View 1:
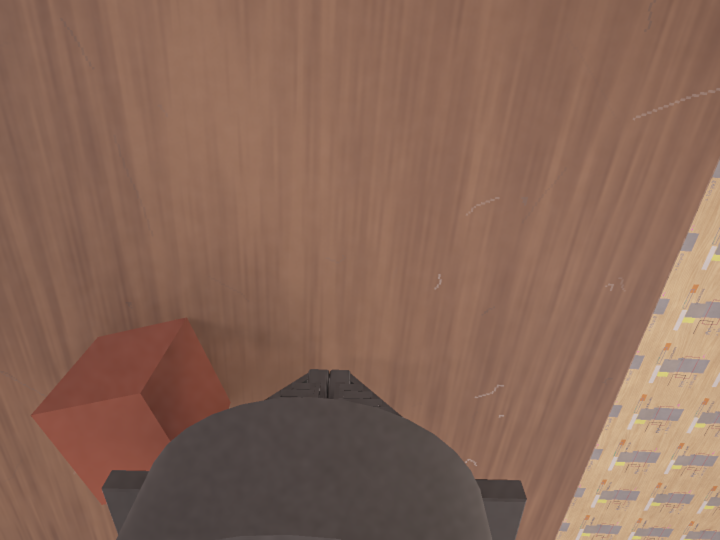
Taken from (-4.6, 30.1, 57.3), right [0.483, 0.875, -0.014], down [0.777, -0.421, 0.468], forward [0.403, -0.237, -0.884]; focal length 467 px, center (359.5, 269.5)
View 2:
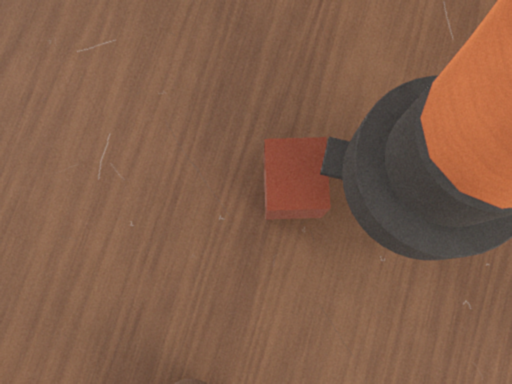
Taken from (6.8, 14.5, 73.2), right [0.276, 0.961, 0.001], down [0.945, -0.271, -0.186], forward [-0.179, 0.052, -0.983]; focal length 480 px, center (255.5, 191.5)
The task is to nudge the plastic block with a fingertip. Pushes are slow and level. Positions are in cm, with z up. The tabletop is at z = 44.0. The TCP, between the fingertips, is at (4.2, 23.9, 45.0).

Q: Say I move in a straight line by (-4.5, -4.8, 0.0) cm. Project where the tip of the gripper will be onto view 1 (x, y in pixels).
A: (133, 339)

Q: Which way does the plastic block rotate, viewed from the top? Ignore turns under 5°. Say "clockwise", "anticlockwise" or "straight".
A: anticlockwise

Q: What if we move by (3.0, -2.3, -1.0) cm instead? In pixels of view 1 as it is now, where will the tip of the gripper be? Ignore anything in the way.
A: (319, 434)
